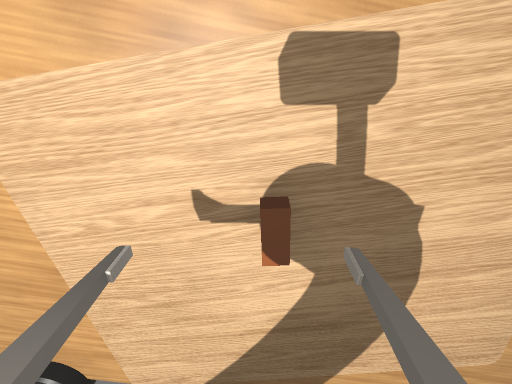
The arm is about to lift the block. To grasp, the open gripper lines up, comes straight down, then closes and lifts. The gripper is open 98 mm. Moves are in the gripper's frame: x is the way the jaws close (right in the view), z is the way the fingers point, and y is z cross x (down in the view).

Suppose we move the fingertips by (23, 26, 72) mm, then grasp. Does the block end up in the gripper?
Yes
